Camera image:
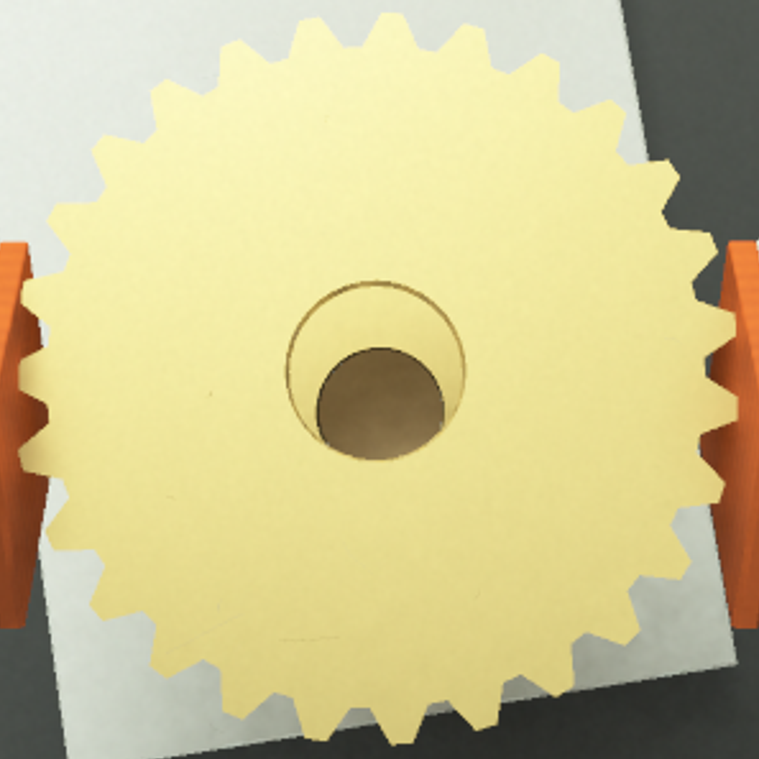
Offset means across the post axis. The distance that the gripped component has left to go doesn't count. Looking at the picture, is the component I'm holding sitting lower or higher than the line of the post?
higher
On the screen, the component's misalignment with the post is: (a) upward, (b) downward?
(a) upward
